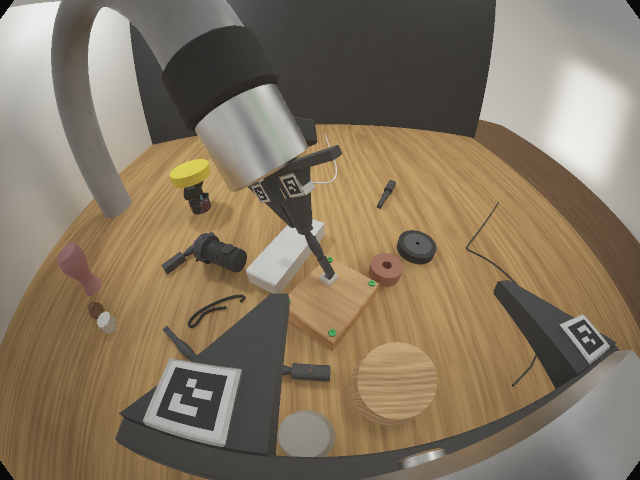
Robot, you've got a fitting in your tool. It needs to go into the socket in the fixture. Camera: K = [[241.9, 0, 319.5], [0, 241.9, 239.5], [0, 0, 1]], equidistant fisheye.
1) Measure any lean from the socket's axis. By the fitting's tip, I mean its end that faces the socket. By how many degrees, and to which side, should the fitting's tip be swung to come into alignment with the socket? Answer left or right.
26 degrees, left
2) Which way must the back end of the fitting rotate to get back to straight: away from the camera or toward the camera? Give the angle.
Toward the camera, 12°
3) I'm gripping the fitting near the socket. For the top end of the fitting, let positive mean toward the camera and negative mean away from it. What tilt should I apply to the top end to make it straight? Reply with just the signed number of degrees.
12
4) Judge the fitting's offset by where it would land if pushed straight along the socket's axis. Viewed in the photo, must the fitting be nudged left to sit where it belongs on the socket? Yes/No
Yes
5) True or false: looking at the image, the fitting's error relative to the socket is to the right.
True
